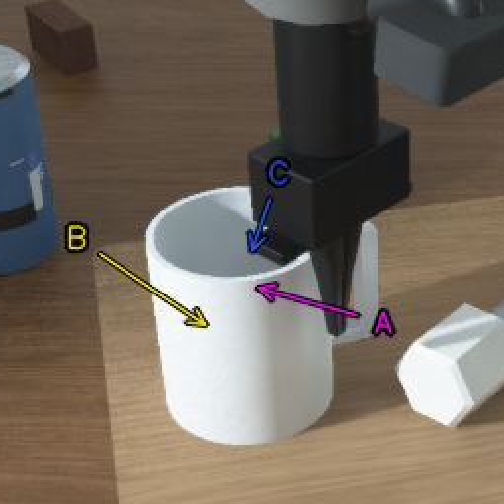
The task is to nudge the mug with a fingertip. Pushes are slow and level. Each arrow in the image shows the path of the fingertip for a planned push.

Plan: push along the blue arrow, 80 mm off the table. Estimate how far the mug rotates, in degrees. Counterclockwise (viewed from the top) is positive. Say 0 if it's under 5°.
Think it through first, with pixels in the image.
The push goes from (269, 198) to (252, 250).
In the image, it goes mostly down.
The center of mass is at (255, 324). Projected to the push's height, it's at (250, 260).
The push's line passes through the center of mass.
Pushing down, through the center of mass, slides it with almost no turn.
Answer: 0
